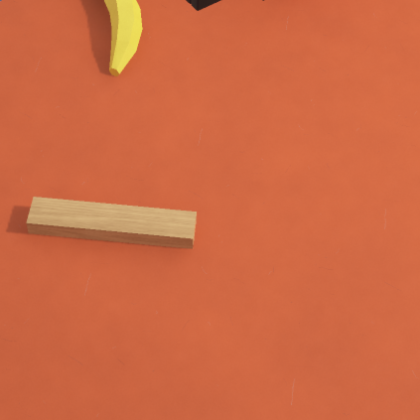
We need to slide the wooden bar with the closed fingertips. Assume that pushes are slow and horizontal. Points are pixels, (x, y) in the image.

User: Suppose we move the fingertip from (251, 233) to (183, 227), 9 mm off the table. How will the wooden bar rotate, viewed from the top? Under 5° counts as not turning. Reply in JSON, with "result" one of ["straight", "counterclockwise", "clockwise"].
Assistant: {"result": "straight"}
